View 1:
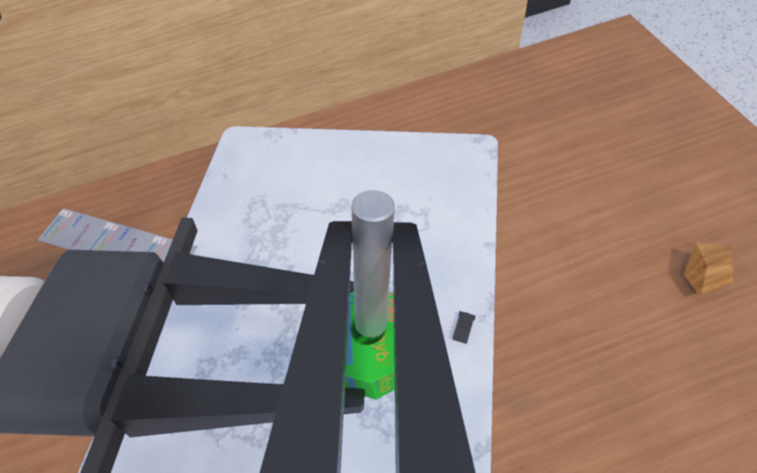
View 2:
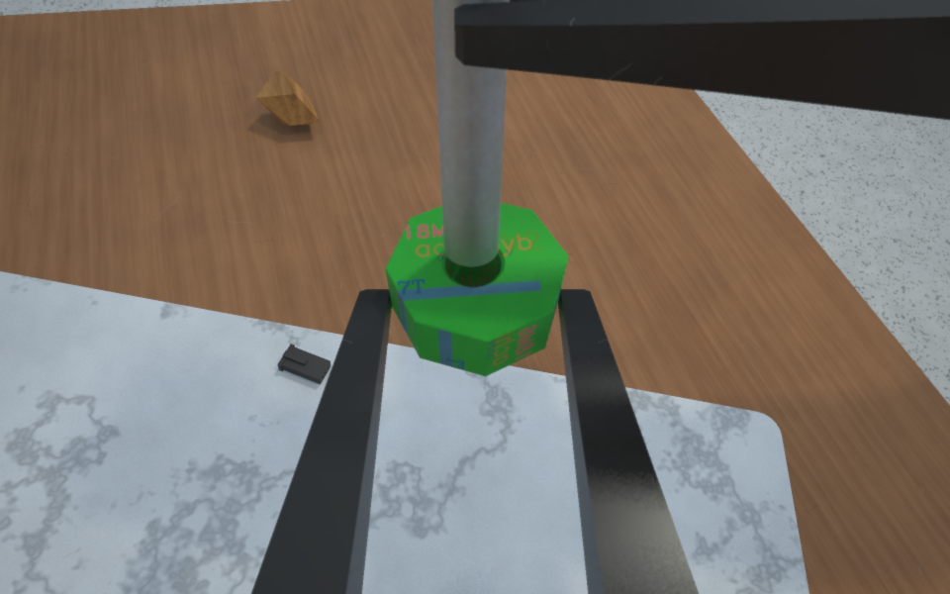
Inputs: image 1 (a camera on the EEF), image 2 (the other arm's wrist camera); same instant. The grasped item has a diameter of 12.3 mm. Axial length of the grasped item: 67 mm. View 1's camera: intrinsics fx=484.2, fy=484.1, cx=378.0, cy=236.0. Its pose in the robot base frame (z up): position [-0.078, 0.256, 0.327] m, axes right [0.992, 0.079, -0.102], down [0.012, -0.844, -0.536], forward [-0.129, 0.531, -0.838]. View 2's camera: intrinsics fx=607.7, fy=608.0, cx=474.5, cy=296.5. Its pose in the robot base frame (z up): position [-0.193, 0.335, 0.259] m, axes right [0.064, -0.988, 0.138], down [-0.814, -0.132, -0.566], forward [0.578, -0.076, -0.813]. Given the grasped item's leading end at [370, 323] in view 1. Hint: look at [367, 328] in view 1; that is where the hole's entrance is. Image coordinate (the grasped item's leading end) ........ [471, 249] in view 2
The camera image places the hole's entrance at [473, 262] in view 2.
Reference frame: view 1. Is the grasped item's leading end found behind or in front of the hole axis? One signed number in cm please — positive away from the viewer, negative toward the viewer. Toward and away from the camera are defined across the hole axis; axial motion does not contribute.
0.01

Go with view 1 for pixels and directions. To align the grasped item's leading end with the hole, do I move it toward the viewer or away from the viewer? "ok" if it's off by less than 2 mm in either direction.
ok

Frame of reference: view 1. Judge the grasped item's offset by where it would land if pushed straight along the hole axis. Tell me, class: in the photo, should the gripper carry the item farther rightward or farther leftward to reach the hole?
It should carry it farther leftward.

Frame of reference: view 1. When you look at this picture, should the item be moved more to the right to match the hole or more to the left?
left
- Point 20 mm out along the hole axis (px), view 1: [360, 300]
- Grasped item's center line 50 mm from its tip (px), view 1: [372, 241]
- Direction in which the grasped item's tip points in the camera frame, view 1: [-0.02, 0.65, 0.76]
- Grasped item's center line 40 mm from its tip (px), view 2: [471, 86]
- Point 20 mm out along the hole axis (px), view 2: [474, 201]
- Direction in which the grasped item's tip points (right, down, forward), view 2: [0.00, 0.67, 0.75]
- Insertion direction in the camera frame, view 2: [-0.01, 0.57, 0.82]
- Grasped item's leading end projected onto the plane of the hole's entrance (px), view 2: [471, 256]
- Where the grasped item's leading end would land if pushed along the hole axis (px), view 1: [371, 327]
